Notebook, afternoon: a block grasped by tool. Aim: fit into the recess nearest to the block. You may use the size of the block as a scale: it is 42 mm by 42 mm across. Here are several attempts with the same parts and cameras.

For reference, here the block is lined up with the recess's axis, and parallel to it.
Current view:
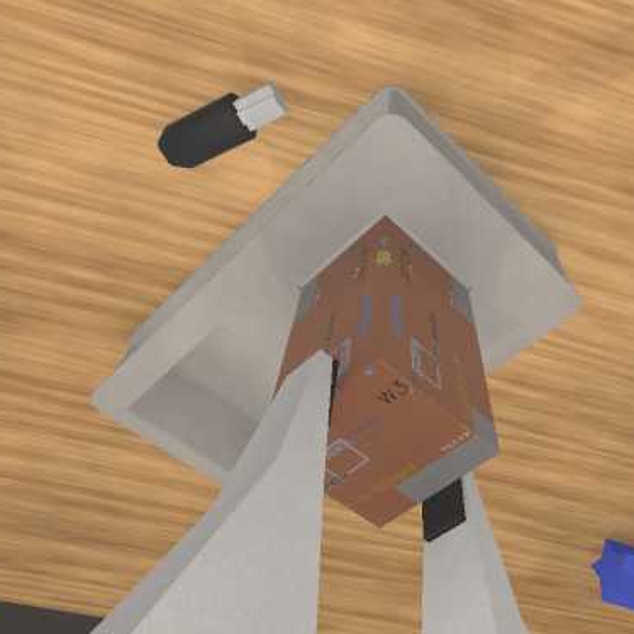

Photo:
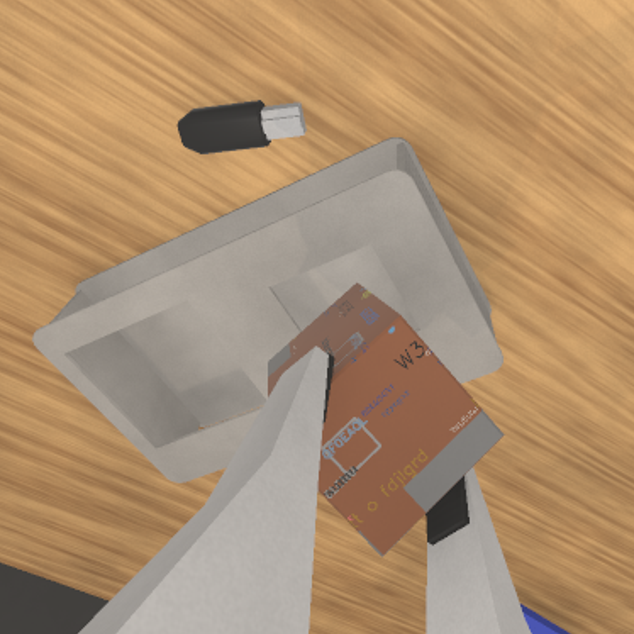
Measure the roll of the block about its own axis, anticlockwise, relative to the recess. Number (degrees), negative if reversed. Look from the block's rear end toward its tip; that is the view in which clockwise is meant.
12

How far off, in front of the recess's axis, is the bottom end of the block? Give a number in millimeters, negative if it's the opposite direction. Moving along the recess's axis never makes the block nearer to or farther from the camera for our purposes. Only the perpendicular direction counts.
-5

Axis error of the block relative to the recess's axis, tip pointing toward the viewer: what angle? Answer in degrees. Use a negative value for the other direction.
-28

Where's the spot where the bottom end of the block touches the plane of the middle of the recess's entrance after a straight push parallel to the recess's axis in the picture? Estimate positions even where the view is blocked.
(355, 320)

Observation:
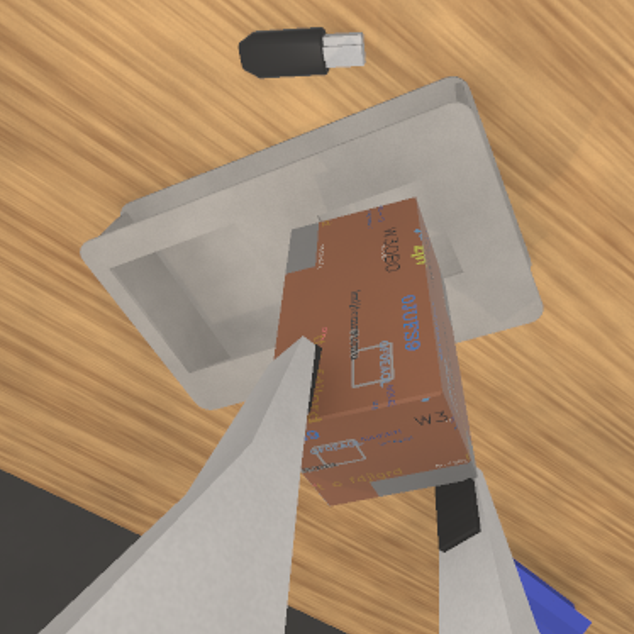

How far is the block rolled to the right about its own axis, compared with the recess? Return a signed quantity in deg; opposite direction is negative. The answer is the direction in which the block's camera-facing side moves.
7

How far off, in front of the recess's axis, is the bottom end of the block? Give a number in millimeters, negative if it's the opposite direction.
12

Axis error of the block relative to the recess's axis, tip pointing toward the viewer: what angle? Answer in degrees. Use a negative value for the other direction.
10

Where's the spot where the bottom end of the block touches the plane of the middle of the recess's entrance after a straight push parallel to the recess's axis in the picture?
(380, 216)

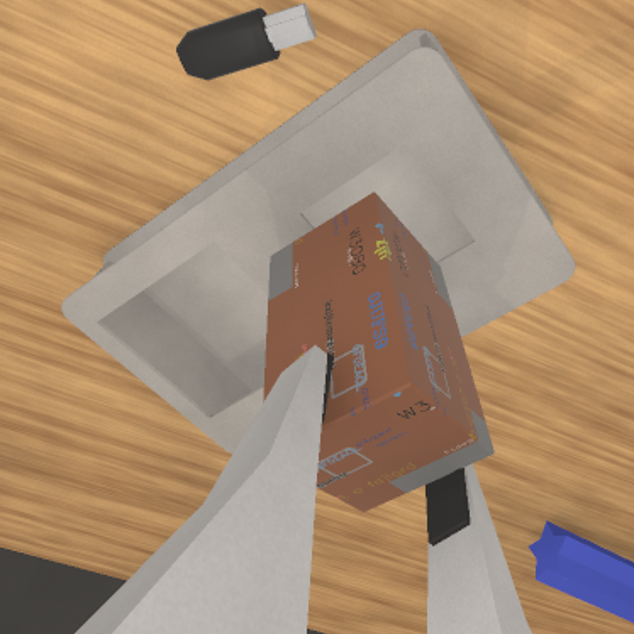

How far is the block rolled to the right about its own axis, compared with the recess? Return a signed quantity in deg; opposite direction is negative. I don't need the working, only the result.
1

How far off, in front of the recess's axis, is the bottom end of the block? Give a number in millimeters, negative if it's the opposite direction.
-7

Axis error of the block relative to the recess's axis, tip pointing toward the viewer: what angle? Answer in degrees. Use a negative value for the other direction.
11

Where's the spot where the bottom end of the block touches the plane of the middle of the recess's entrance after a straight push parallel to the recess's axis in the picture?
(360, 243)

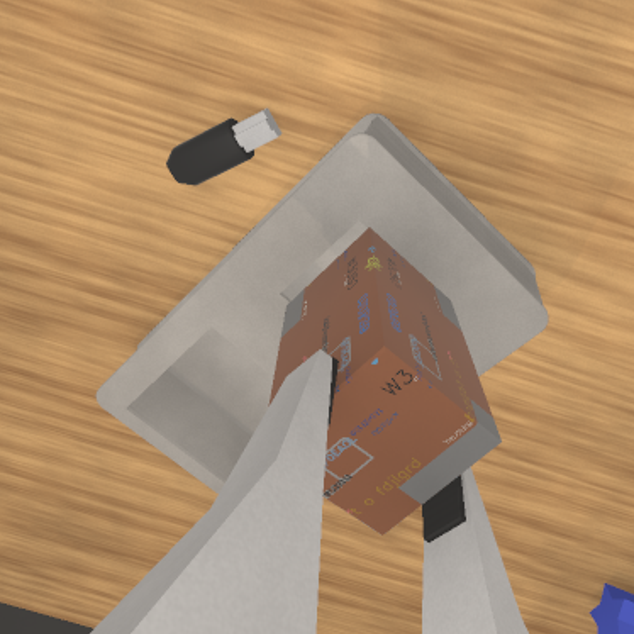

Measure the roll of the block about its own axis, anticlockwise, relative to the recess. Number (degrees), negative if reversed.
-1

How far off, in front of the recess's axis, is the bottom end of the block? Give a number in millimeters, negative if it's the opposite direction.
6

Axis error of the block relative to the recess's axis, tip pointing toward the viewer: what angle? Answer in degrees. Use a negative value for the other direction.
-3

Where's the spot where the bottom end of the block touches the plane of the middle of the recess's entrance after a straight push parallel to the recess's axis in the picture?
(373, 287)

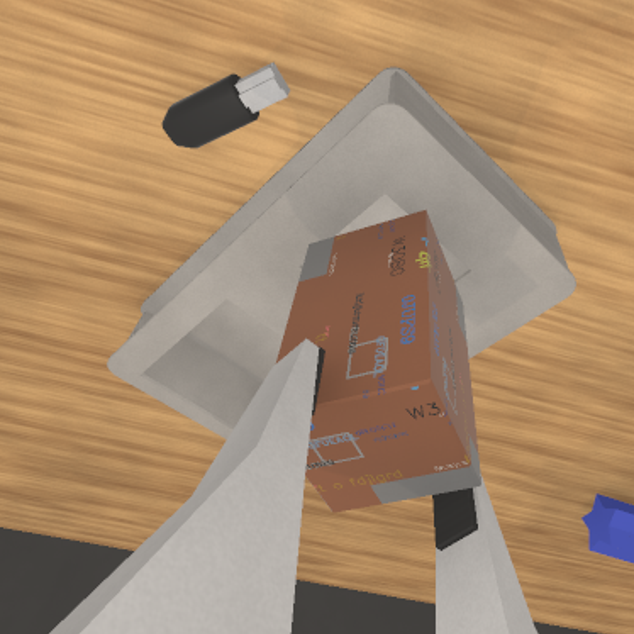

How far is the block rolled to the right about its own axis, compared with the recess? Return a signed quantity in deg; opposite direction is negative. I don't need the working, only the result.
24

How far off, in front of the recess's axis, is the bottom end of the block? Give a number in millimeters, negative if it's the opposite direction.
4

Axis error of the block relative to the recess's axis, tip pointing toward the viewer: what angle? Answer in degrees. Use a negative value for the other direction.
0

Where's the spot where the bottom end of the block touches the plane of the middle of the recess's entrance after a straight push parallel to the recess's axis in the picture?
(389, 259)

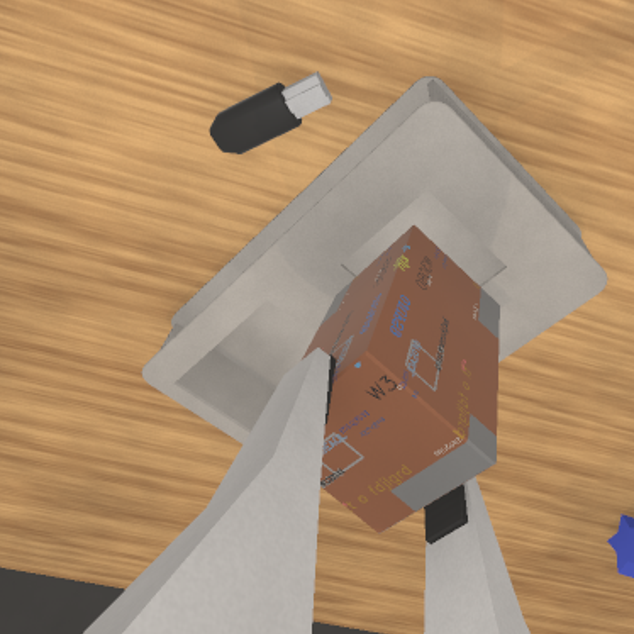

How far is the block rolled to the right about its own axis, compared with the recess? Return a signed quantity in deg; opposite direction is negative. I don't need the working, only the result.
-3

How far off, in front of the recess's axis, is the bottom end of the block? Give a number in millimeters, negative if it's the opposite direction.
-4

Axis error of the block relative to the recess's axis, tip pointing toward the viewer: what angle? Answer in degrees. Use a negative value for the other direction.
-4

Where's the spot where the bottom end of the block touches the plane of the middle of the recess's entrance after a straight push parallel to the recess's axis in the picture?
(415, 274)

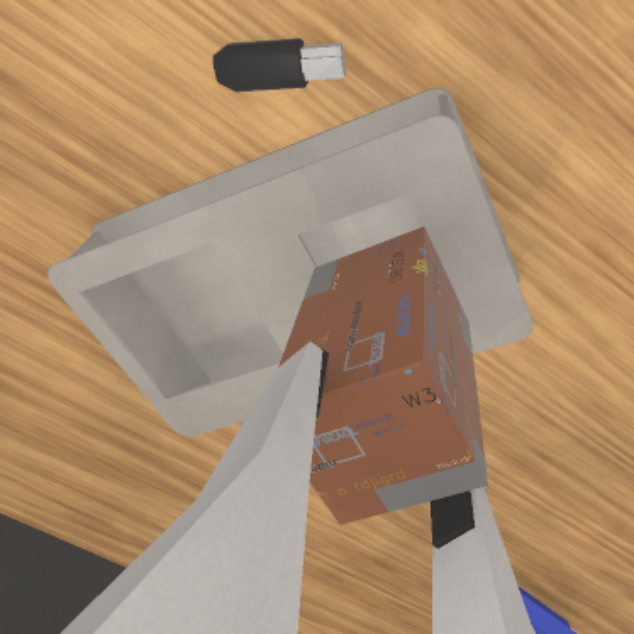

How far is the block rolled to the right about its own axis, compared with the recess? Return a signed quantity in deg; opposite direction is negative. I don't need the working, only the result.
-1

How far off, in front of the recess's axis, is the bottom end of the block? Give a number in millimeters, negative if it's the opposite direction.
-1

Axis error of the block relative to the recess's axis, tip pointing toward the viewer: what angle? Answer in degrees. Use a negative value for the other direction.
-3

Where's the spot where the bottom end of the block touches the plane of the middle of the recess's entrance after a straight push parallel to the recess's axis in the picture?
(395, 267)
